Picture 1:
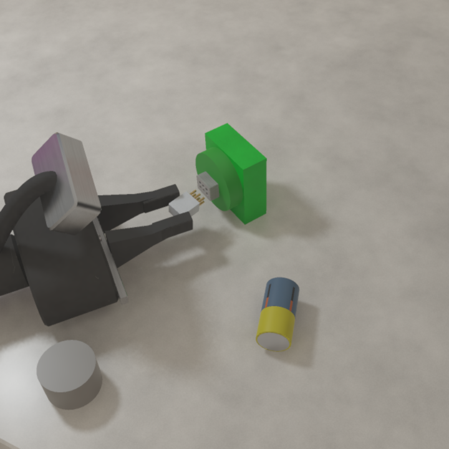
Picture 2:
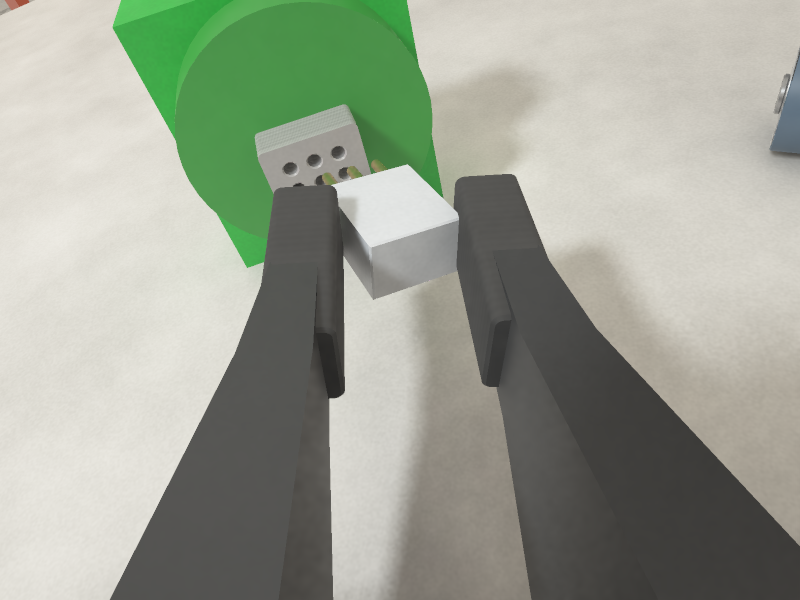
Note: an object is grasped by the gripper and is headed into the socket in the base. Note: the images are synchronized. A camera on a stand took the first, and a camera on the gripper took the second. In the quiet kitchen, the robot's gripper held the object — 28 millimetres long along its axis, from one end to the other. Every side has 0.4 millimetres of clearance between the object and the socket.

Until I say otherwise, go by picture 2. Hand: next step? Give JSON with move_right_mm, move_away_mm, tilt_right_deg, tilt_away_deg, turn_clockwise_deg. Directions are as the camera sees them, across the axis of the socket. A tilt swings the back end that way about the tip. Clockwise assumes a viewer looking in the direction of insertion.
{"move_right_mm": -5.8, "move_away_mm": -0.1, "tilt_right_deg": -11, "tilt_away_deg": 0, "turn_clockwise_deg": -11}
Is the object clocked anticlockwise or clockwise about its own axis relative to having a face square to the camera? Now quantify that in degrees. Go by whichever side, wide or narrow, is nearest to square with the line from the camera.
clockwise, 29.6 deg
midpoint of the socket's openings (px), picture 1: (203, 188)
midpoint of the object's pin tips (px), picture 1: (199, 196)
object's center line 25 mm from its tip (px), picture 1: (177, 211)
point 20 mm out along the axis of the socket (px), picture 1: (183, 198)
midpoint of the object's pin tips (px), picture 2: (352, 182)
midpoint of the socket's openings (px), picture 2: (318, 171)
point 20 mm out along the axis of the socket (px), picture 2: (335, 228)
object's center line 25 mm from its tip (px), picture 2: (409, 250)
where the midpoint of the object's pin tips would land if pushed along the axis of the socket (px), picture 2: (345, 163)
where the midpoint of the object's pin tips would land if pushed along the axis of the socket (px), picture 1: (207, 192)
